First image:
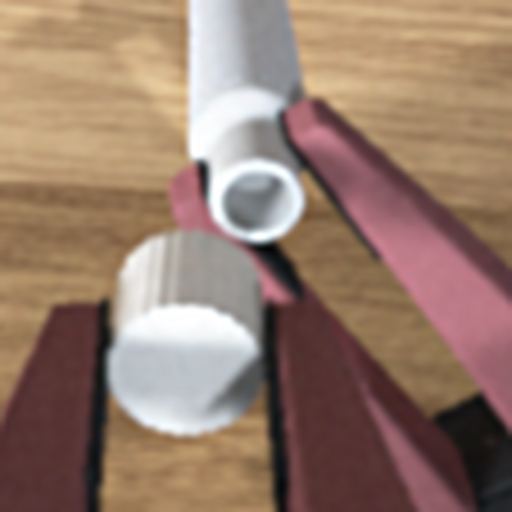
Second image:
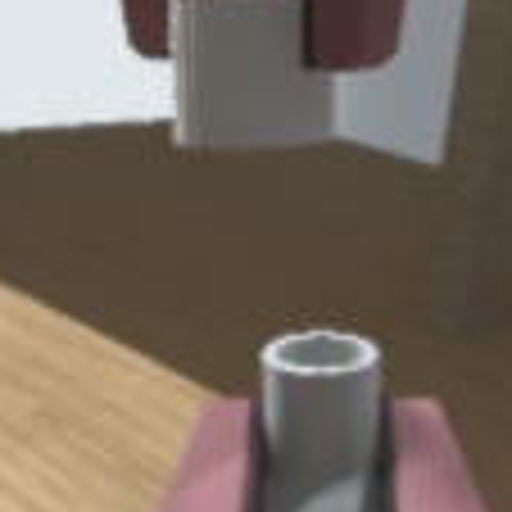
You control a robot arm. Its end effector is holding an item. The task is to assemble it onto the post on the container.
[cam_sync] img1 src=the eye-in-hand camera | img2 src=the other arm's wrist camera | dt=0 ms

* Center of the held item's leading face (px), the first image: (190, 291)
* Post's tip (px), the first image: (257, 202)
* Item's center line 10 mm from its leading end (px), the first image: (188, 333)
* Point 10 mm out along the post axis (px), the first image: (260, 236)
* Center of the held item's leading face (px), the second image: (255, 137)
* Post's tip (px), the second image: (321, 351)
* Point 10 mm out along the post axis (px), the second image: (320, 275)
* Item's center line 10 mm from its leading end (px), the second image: (252, 58)
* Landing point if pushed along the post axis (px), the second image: (259, 334)
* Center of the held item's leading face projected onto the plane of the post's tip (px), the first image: (190, 196)

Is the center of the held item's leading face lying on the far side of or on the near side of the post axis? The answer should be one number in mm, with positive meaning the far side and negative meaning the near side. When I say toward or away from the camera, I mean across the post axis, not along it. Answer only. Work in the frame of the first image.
-1.7

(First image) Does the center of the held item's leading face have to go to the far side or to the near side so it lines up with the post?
Far side

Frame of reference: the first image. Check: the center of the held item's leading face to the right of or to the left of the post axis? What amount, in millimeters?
10.5 mm left

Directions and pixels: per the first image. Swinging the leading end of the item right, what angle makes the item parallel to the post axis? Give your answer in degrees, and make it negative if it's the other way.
-2

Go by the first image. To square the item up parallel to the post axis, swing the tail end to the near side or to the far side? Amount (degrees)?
2° to the far side
